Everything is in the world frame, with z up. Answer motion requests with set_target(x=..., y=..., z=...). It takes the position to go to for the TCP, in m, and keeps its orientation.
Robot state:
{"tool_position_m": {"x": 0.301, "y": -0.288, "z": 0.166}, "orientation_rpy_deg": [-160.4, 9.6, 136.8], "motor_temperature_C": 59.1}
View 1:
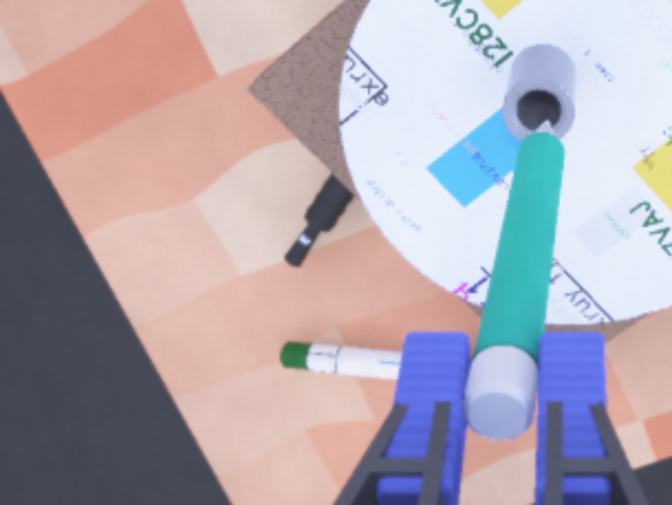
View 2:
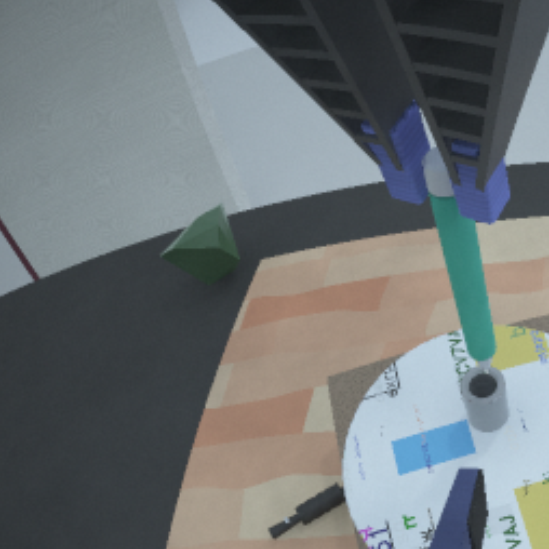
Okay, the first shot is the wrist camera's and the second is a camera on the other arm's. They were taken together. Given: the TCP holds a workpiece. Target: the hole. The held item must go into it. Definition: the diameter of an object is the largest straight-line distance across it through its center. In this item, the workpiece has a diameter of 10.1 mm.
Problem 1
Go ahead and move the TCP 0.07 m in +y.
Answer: set_target(x=0.301, y=-0.218, z=0.166)
